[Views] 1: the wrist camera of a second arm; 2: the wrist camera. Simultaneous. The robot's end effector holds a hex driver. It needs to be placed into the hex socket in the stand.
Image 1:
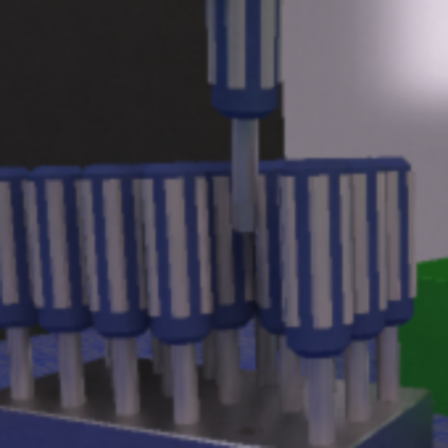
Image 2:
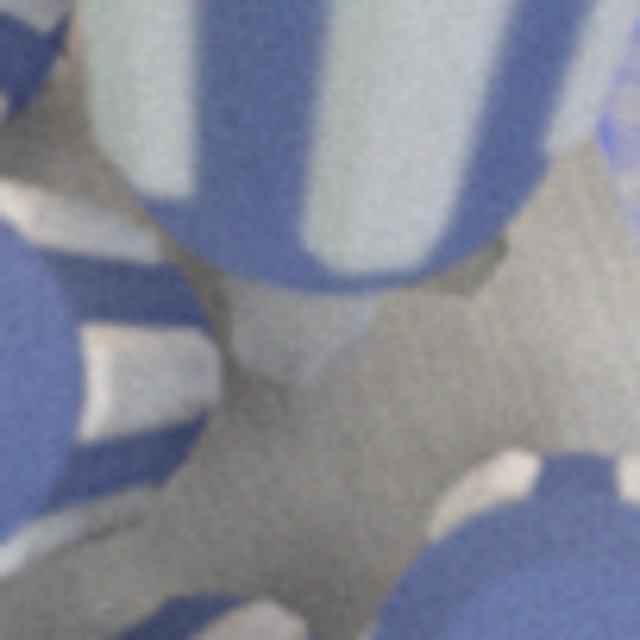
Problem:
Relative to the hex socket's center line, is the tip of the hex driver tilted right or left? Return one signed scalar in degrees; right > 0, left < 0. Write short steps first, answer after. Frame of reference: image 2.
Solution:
Tip at (297, 321)
30 mm back along its center line: (321, 145)
If it were straight, that would be at (232, 317)
The difference has a component of 86.1 px right
At about 22.47 px/mm, that's 86.1 / 22.47 = 3.8 mm
Its back end leans asin(3.8 / 30) = 7° that way, so its tip points left
Answer: -7
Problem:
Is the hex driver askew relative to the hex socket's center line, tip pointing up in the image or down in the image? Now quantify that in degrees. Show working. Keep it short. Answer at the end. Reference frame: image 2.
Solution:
Tip at (297, 321)
30 mm back along its center line: (321, 145)
If it were straight, that would be at (232, 317)
The difference has a component of 172.3 px up in the image
At about 22.57 px/mm, that's 172.3 / 22.57 = 7.6 mm
Its back end leans asin(7.6 / 30) = 15° that way, so its tip points down in the image
Answer: down, 15°
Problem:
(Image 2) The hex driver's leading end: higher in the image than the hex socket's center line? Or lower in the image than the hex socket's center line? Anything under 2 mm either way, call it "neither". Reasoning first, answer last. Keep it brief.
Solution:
Tip at (297, 321), hex socket at (450, 241)
Gap along the axis ≈ 64.9 mm
Pushed straight in, it lands at (380, 325)
Its miss has a component of 84.2 px down in the image
Scale that way ≈ 13.49 px/mm
Offset = 84.2 / 13.49 = 6.2 mm
Answer: lower
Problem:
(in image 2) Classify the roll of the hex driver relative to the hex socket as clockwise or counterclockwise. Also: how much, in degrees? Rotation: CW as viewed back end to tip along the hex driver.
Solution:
clockwise, 21°
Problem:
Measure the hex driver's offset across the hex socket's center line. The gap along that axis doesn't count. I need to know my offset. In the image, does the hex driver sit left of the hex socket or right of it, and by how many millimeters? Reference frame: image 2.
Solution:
Left of it, 5.2 mm
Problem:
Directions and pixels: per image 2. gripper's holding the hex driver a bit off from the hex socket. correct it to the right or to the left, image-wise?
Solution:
to the right
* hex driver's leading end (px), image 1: (245, 229)
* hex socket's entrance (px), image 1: (251, 430)
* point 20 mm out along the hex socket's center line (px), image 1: (248, 370)
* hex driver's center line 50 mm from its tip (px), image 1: (245, 74)
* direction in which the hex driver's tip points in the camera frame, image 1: [-0.05, 0.92, 0.39]
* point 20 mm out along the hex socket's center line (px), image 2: (436, 232)
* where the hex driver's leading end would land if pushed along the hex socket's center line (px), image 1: (253, 422)
